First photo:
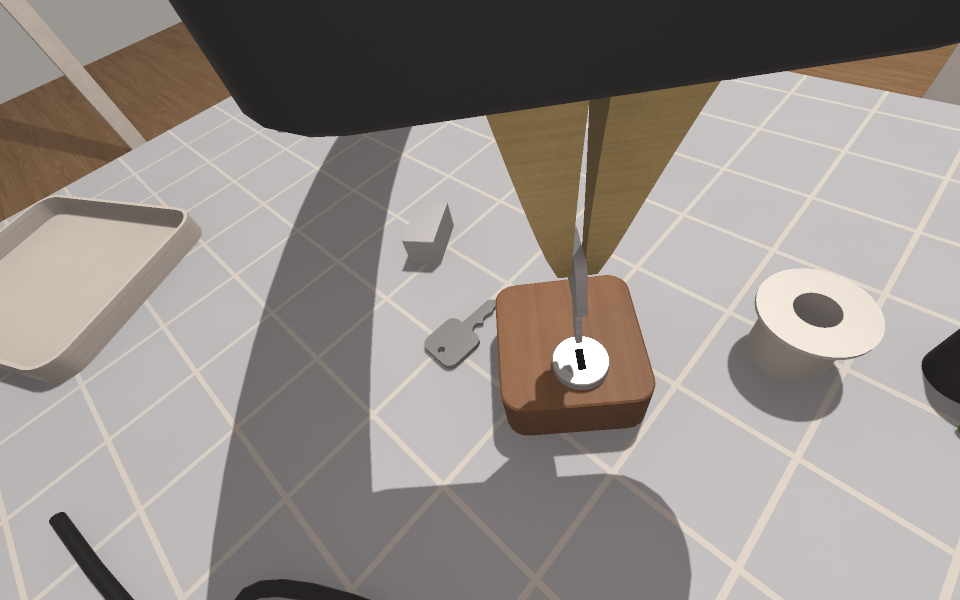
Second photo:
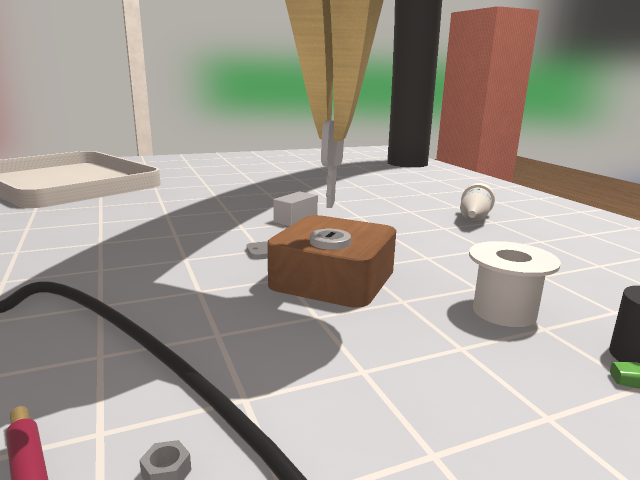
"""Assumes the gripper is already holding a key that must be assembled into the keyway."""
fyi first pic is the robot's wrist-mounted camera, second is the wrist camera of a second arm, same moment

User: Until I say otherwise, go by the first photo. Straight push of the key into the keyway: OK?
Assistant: No. Swing the key's top 3° right and 8° toward the camera, pivoting on its tip. Shift the key 1.1 mm right and 0.6 mm away from the camera. Then push it straight in.
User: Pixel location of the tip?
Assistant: (578, 340)
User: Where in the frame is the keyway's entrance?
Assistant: (580, 359)
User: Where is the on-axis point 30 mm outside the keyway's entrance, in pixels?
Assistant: (582, 317)
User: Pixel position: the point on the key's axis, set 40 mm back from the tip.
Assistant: (575, 258)
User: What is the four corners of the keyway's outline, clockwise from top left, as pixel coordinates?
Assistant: (574, 349), (582, 348), (586, 369), (578, 370)
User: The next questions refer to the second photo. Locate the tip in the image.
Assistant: (329, 207)
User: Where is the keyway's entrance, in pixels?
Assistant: (330, 234)
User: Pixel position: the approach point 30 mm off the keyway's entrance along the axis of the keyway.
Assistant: (332, 181)
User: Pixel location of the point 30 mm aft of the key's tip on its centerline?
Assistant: (332, 151)
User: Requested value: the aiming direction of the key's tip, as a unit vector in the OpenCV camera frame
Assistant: [-0.06, 0.98, 0.20]
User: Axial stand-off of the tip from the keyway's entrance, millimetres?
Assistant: 15.5 mm
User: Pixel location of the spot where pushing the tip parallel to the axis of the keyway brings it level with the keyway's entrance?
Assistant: (328, 234)
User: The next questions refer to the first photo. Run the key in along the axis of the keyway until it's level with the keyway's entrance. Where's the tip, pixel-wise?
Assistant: (577, 360)
